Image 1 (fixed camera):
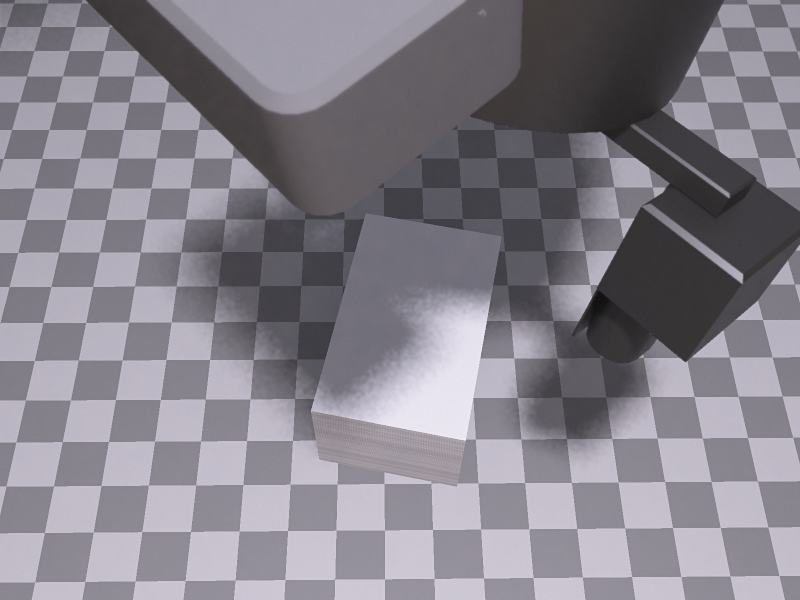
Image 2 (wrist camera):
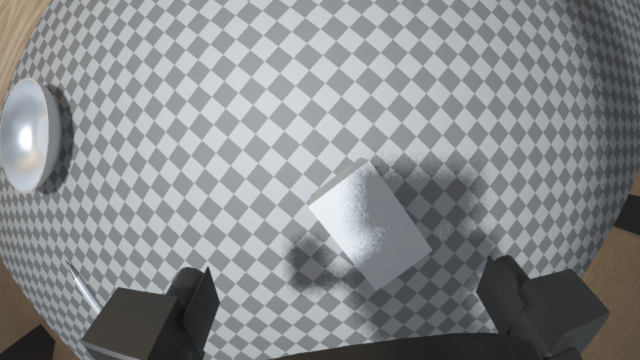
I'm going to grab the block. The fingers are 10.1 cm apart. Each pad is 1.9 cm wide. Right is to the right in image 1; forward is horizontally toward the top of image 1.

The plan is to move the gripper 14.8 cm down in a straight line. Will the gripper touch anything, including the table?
Yes
